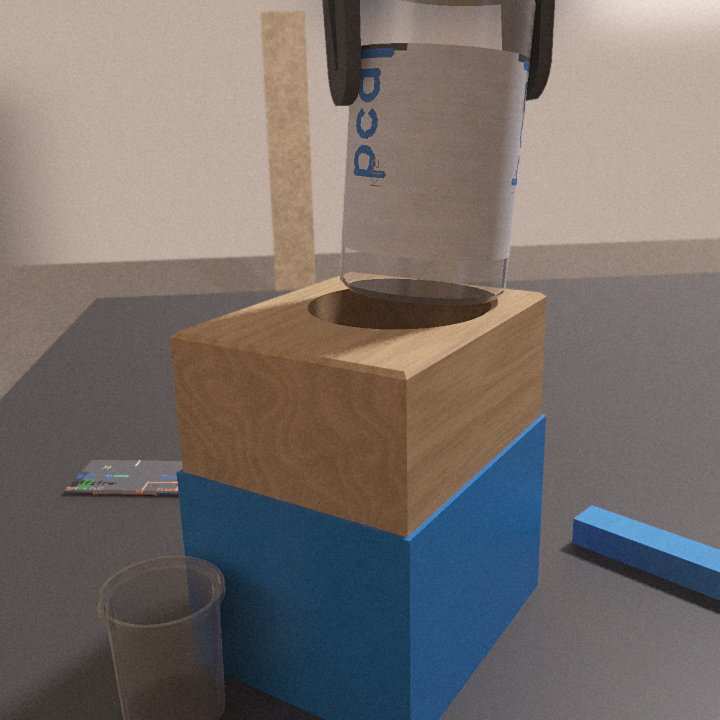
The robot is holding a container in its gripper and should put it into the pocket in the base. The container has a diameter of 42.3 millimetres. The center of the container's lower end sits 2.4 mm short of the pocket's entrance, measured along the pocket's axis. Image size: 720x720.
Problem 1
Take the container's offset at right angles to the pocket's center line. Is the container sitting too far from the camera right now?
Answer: Yes
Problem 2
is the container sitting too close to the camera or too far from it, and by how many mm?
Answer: too far from the camera, 4.5 mm
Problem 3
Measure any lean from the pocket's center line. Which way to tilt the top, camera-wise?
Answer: Toward the camera.
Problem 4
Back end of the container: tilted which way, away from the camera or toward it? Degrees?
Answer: Away from the camera, 4°
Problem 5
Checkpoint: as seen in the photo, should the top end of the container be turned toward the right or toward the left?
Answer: left
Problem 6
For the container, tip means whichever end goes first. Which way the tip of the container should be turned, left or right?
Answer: It should be turned to the right.
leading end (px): (421, 290)
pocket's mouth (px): (398, 304)
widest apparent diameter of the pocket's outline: 184 px
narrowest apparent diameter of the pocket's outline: 45 px
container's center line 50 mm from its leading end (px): (437, 86)
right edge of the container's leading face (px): (495, 296)
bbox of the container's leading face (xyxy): [347, 278, 496, 305]
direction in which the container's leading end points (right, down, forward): [-0.06, 0.97, 0.25]
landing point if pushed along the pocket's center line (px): (421, 300)
